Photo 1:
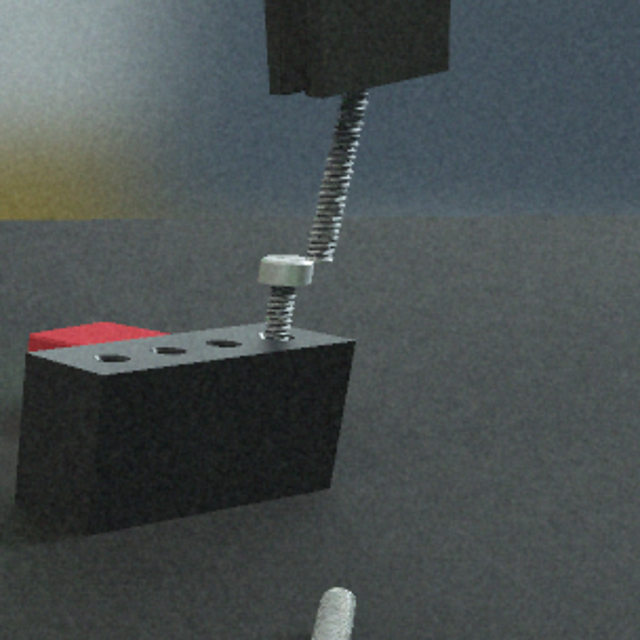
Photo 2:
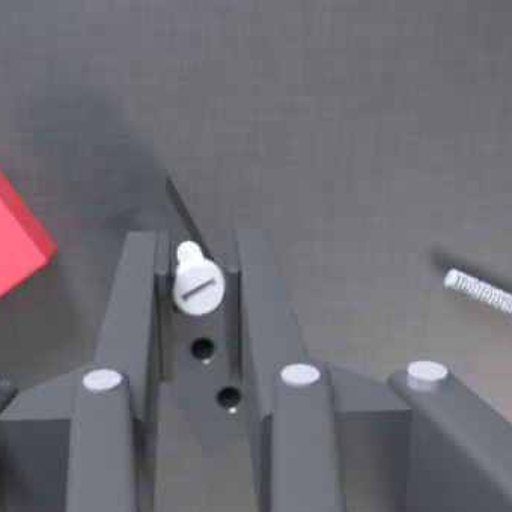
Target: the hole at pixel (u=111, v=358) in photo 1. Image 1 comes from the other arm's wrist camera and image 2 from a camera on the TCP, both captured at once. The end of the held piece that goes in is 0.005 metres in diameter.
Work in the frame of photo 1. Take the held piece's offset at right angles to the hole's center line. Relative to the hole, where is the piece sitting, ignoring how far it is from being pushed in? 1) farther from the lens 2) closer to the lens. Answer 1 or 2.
1

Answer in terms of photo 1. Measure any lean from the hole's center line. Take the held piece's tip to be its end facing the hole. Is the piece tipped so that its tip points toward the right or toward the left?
Its tip points toward the left.

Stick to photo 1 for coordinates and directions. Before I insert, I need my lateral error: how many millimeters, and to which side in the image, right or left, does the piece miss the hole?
33.9 mm, right

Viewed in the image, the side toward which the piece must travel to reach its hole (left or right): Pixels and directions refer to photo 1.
Left

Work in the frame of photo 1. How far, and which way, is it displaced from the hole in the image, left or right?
33.9 mm right

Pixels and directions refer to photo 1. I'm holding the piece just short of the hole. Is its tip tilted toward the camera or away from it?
Away from the camera.
